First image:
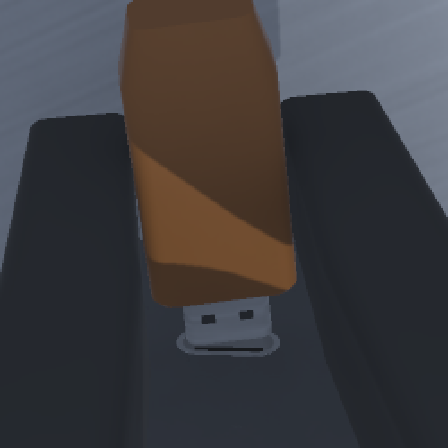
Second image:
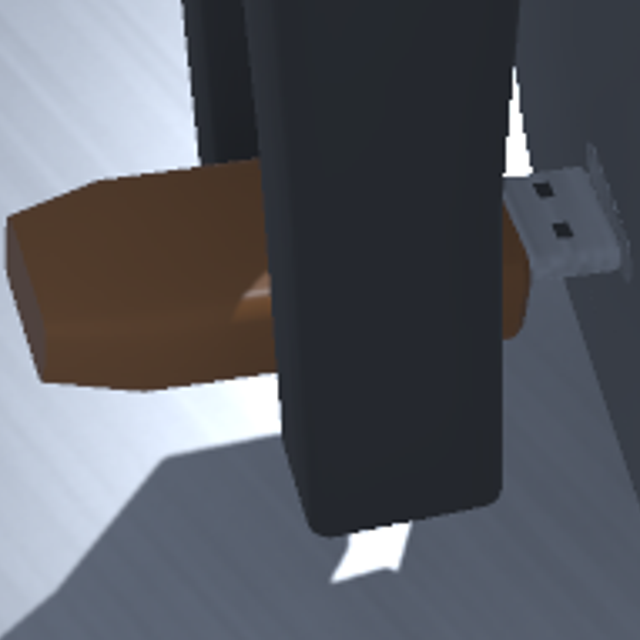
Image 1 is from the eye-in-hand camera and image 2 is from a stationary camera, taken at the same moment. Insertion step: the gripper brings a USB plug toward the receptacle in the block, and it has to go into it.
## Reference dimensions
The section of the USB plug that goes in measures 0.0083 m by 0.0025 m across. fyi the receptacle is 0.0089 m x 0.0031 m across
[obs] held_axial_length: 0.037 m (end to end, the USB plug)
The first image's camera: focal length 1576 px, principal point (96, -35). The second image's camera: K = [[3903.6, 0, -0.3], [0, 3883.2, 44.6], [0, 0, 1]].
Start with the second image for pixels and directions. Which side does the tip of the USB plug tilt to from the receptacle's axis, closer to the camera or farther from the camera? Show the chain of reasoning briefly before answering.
If it were straight, the USB plug would be seen about 79° from end-on
It's seen about 71° from end-on
Its back end leans 79 - 71 = 8° closer to the camera, so its tip points farther from the camera
Answer: farther
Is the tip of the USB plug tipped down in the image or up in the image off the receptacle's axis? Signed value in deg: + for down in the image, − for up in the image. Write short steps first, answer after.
Tip at (601, 217)
30 mm back along its center line: (137, 282)
If it were straight, that would be at (132, 312)
The difference has a component of 27.8 px up in the image
At about 16.17 px/mm, that's 27.8 / 16.17 = 1.7 mm
Its back end leans asin(1.7 / 30) = 3° that way, so its tip points down in the image
Answer: 3
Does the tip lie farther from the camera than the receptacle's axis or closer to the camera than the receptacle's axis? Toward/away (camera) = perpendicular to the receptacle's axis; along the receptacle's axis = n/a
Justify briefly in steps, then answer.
The second image: tip at (601, 217), receptacle at (609, 211)
The first image: tip at (229, 334), receptacle at (228, 342)
Let g be the gap along the axis, d the offset away from the second image's camera, and s the offset downward in the second image
s ≈ 0.3 mm
In the second image it looks 0.5 mm out along the axis: 0.98 g + 0.2 d = 0.5
In the first image it looks 0.2 mm across the axis (right is positive): 0.63 d - 0.77 s = 0.2
Solving: g = 0.4 mm, d = 0.7 mm
Answer: farther
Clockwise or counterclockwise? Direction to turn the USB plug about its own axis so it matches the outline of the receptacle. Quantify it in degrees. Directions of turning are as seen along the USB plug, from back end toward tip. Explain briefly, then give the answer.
Across its tip, its midline runs from (580, 173) to (623, 263)
Matched to the receptacle, that would run from (581, 165) to (621, 270)
So it's rolled about 11° counterclockwise
Answer: 11 degrees clockwise
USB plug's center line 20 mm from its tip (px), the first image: (208, 167)
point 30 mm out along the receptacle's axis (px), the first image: (207, 60)
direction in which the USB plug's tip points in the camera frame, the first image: [0.13, 0.87, 0.47]
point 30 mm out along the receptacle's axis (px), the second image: (139, 306)
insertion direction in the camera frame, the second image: [0.98, -0.19, 0.06]
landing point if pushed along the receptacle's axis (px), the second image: (607, 216)
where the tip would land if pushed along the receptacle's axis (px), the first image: (229, 338)
